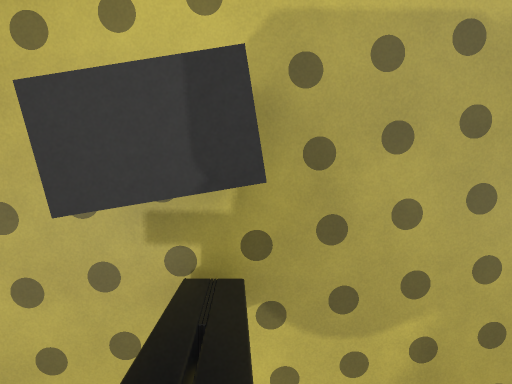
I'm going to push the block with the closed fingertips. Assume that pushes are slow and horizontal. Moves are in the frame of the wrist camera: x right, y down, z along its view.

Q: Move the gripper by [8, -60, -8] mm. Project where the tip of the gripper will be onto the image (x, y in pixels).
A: [235, 118]

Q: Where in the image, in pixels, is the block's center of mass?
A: [168, 138]

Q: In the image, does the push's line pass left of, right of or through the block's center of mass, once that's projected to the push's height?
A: Right of it

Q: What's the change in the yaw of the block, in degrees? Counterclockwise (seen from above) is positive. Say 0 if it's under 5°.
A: 34

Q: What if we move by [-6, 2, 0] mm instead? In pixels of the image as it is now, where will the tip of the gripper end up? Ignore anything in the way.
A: [196, 304]

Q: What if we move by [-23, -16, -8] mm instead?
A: [137, 258]

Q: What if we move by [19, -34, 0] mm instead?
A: [268, 198]
